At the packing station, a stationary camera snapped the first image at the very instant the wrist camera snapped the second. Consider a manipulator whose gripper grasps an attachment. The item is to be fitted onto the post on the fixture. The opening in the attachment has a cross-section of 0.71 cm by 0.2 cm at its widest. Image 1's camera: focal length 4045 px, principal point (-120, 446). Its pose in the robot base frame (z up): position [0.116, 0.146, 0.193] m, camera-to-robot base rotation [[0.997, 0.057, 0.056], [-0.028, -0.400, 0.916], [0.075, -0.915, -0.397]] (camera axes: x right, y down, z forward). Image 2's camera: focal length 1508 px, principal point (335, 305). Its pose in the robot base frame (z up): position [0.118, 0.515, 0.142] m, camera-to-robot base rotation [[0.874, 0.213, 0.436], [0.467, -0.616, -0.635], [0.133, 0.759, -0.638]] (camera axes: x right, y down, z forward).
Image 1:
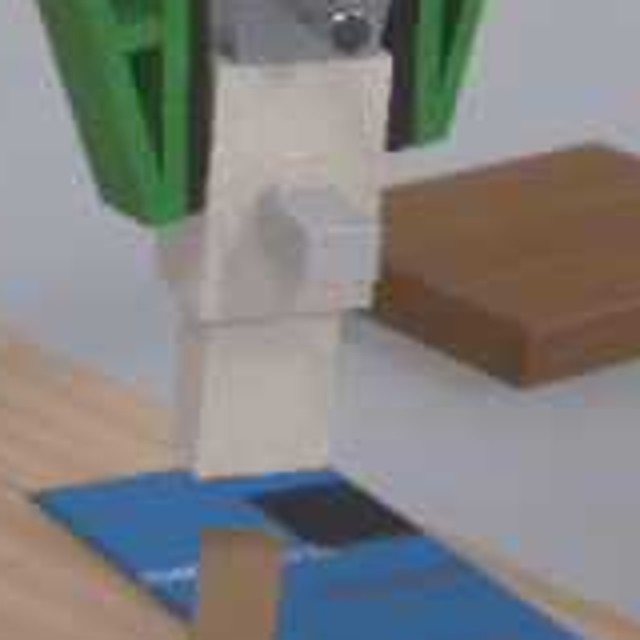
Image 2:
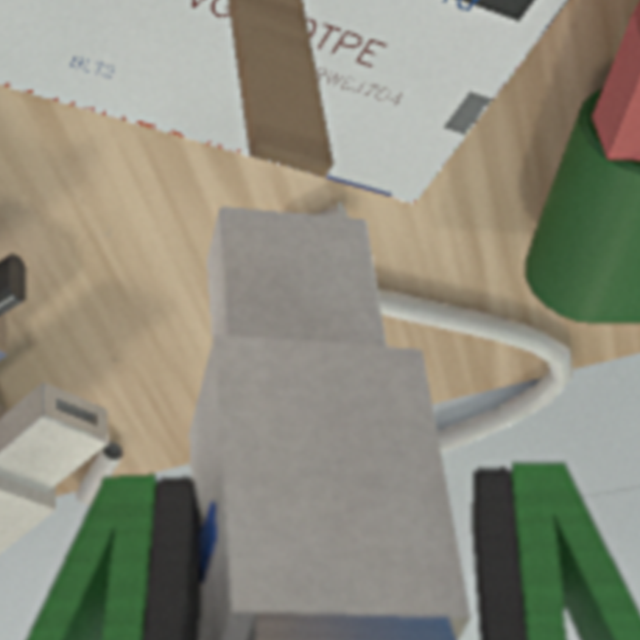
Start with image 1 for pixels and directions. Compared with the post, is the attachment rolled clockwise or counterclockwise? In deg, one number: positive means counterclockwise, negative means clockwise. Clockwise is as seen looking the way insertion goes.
15

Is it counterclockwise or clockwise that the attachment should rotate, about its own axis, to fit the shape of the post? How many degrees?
15° clockwise

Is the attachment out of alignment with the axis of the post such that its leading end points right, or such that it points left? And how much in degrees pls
2° right

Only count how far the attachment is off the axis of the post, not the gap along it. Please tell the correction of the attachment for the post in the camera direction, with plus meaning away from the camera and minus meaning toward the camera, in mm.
+1.7 mm

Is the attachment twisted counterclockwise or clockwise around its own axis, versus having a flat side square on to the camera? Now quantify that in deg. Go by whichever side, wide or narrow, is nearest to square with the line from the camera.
23° counterclockwise

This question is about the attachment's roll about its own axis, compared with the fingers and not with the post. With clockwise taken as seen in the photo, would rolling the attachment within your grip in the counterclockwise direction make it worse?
No
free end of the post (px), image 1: (243, 527)
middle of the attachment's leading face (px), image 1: (247, 460)
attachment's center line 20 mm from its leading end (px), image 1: (265, 227)
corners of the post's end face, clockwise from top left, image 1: (207, 523), (278, 527), (279, 531), (208, 527)
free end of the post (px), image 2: (292, 163)
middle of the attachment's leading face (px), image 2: (286, 239)
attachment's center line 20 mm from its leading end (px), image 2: (310, 454)
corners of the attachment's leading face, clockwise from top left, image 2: (219, 203), (367, 216), (348, 272), (205, 261)
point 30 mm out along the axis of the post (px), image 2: (345, 486)
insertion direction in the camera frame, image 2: [-0.13, -0.76, 0.64]
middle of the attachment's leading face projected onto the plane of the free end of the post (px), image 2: (276, 176)
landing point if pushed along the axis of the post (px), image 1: (238, 535)

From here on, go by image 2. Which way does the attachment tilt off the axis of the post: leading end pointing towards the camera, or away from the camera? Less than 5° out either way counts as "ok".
ok

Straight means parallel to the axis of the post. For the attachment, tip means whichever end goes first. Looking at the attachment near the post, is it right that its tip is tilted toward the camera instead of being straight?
No

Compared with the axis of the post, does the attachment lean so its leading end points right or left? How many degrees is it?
2° right

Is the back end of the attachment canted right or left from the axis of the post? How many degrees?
2° left
